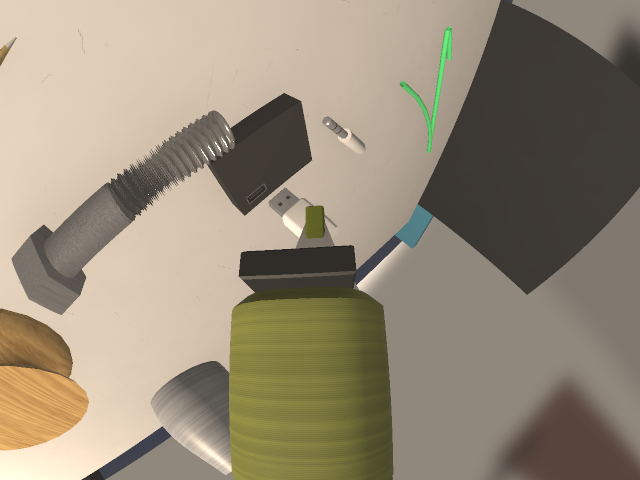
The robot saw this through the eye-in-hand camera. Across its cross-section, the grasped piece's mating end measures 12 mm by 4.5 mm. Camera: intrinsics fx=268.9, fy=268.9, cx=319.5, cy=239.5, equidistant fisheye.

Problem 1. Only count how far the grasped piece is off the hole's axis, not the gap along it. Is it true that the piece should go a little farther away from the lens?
Yes
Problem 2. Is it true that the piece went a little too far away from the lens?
No
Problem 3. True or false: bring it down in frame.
True
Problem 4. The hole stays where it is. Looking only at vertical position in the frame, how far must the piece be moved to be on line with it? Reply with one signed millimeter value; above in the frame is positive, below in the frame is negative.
-6 mm
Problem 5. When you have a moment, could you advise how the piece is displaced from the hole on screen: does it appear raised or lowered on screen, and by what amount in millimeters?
Raised, 6 mm
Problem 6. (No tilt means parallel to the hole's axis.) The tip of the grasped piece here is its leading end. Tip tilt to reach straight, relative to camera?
7° away from the camera.
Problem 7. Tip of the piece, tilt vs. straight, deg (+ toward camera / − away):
7°
